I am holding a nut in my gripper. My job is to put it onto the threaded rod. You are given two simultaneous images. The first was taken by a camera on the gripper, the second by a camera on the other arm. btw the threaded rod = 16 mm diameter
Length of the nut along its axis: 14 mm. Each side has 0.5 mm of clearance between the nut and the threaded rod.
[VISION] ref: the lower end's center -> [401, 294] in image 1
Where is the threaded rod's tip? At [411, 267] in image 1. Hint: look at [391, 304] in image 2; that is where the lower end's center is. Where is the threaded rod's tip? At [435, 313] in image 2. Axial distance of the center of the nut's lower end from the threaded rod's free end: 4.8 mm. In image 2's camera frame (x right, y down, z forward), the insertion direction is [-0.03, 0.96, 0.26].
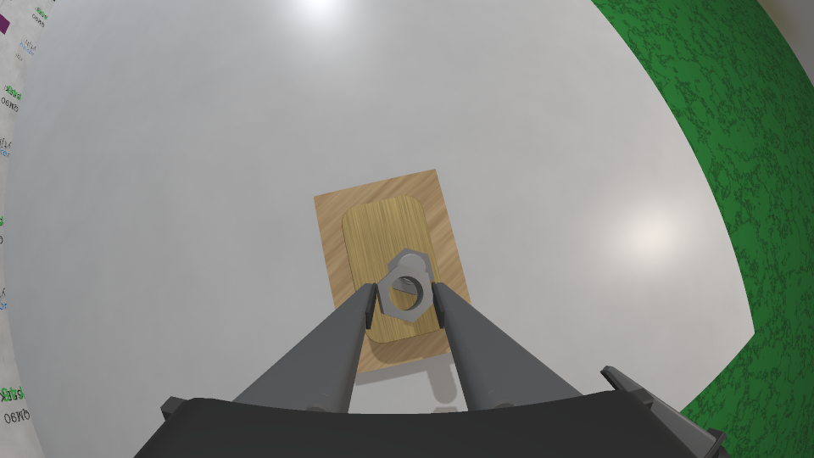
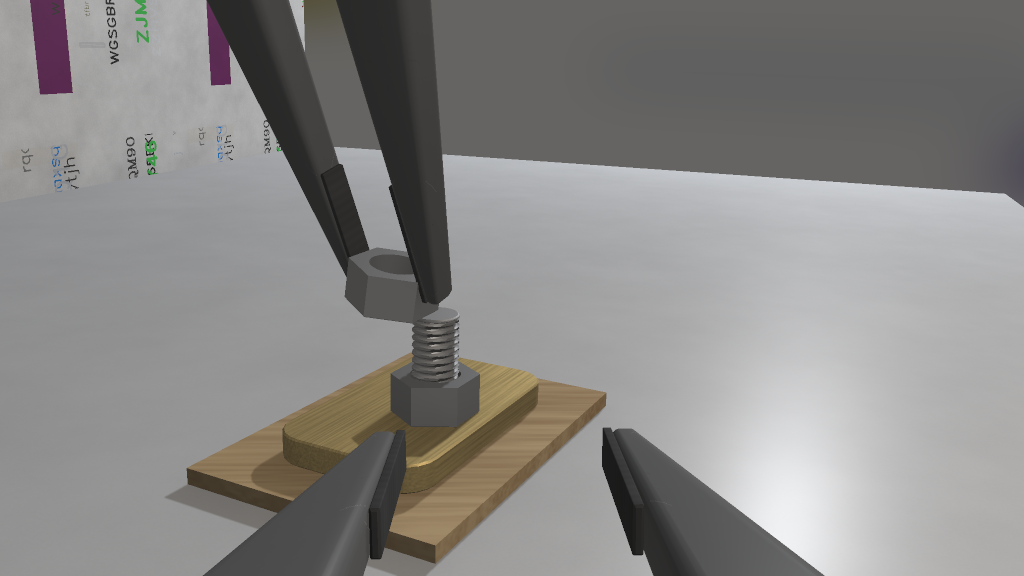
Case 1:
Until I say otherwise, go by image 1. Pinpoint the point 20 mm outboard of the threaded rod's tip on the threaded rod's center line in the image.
[412, 263]
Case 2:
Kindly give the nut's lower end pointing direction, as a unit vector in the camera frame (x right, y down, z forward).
[-0.19, 0.21, 0.96]
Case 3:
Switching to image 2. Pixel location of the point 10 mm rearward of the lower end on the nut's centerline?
[395, 275]
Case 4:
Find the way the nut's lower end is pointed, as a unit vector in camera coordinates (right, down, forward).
[-0.17, 0.92, 0.36]
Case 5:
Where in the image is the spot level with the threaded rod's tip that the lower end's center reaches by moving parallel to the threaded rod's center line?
[391, 318]
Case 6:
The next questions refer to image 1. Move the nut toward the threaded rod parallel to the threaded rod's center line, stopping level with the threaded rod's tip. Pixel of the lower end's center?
[401, 294]
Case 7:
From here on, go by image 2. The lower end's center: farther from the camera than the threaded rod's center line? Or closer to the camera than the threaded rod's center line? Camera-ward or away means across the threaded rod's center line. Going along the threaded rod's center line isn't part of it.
Closer
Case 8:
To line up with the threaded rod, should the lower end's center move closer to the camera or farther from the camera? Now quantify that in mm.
Farther, 6 mm
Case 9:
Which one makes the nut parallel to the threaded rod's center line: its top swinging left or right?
Left
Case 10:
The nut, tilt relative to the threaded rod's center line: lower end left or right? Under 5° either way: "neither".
Left
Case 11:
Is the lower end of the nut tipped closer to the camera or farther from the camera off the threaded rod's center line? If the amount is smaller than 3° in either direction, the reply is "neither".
Farther
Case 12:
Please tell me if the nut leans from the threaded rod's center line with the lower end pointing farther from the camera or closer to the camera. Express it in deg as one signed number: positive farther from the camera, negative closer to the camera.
7
